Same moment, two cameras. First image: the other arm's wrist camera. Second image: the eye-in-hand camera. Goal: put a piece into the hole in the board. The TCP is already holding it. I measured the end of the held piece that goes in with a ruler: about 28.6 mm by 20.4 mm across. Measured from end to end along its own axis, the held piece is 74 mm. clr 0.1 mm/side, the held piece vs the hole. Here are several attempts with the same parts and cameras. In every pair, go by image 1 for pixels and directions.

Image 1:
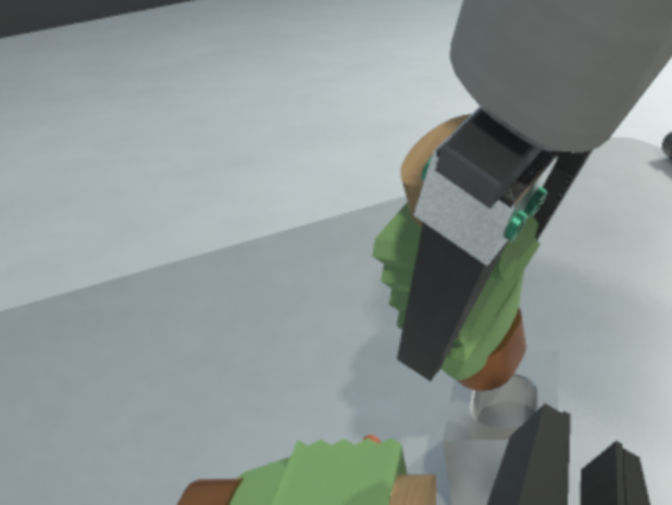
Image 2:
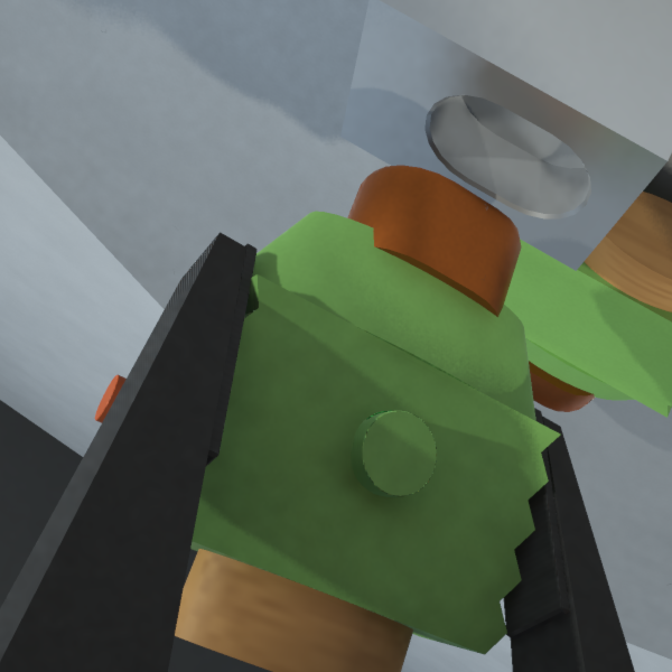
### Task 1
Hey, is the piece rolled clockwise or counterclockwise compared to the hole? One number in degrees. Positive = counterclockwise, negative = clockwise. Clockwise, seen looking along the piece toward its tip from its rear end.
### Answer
-22
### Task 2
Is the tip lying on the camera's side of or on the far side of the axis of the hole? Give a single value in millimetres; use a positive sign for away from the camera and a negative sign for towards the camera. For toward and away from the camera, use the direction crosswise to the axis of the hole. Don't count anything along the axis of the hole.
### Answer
5
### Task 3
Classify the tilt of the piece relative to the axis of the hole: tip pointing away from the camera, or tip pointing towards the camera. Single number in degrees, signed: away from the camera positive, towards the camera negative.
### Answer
10

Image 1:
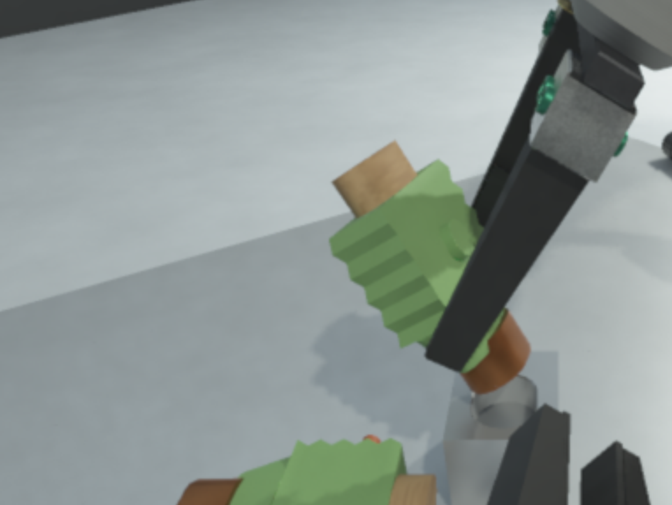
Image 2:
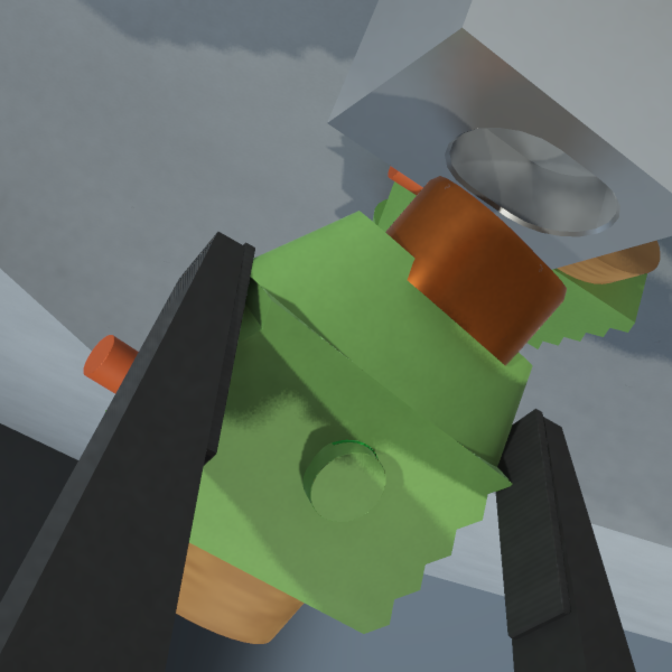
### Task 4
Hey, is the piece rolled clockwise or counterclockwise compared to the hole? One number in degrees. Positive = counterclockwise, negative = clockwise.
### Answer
-8
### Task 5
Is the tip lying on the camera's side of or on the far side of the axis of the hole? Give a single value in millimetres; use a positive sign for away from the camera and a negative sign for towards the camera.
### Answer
2
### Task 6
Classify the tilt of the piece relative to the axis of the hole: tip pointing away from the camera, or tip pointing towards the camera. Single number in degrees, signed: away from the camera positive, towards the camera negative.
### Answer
-13
